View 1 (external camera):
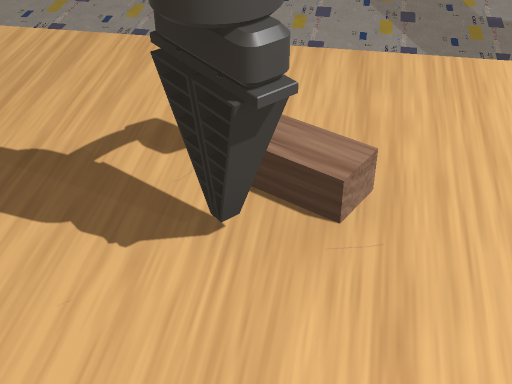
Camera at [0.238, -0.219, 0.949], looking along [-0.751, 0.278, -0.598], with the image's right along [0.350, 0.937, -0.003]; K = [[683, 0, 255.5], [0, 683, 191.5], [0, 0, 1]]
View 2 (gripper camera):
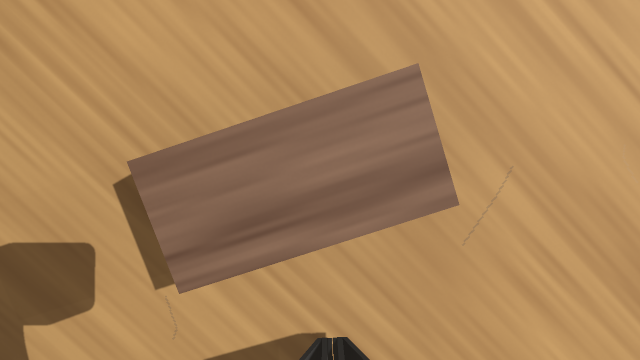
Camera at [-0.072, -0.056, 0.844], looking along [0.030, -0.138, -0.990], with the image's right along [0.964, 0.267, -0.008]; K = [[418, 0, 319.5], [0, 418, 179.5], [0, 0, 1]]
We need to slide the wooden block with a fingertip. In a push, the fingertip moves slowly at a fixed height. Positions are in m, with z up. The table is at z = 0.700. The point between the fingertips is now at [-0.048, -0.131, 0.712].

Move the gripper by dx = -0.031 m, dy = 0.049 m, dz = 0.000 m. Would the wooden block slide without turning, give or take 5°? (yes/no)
no

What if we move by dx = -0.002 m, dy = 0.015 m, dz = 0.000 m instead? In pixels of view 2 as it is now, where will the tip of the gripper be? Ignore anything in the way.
[339, 313]
